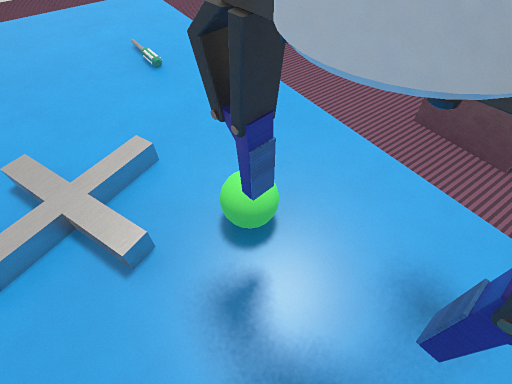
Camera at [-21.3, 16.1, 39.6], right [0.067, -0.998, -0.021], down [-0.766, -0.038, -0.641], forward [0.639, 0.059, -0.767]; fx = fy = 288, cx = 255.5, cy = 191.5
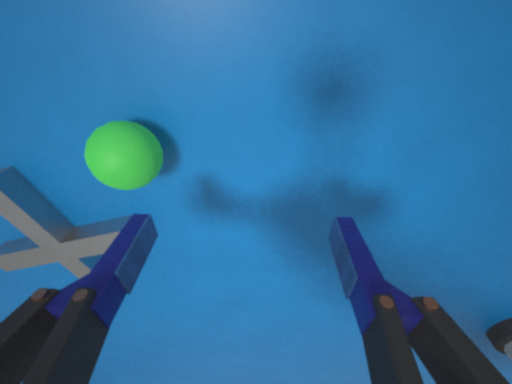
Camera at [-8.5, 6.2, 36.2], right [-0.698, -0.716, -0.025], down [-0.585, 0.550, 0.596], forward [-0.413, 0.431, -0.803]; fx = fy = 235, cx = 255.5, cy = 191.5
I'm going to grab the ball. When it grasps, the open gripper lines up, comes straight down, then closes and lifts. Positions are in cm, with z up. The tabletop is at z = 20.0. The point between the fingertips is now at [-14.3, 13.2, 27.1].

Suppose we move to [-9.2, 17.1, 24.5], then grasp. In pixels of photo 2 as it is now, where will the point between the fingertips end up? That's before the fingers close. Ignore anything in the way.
[141, 183]

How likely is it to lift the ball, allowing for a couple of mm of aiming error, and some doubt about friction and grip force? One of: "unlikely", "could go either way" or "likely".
unlikely

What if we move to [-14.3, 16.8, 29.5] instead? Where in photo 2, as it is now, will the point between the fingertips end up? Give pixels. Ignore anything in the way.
[191, 292]

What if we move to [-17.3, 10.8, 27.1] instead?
[312, 232]
